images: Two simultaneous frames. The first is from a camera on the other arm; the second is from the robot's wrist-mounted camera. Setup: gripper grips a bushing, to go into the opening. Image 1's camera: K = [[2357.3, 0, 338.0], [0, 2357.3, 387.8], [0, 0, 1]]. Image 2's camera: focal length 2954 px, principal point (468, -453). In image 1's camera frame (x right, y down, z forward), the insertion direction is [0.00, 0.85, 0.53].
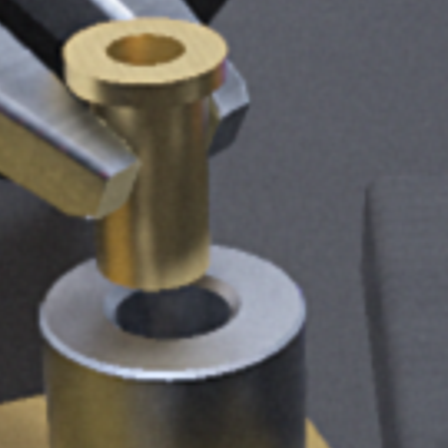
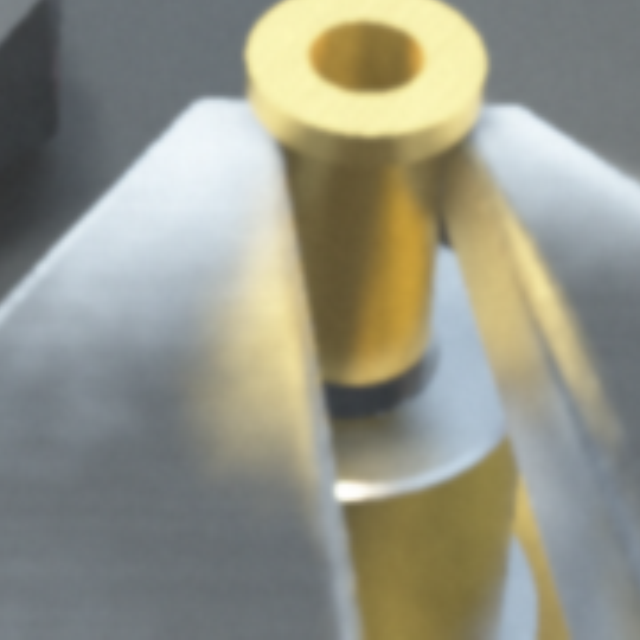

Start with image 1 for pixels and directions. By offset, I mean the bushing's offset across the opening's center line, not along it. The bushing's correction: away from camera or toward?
Toward the camera.
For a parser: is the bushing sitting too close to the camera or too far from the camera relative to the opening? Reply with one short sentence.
It is too far from the camera.
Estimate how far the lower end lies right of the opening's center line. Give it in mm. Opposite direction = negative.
-1.3
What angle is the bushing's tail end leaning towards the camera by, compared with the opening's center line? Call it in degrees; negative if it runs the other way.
-0.5
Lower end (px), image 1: (153, 261)
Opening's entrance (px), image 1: (172, 304)
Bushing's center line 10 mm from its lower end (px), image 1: (149, 145)
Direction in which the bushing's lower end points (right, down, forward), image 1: [-0.01, 0.85, 0.52]
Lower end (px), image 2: (348, 323)
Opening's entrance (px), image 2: (341, 346)
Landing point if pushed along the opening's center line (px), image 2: (345, 369)
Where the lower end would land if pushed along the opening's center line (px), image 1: (155, 298)
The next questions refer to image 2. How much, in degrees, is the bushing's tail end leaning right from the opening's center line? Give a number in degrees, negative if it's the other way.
-0.6
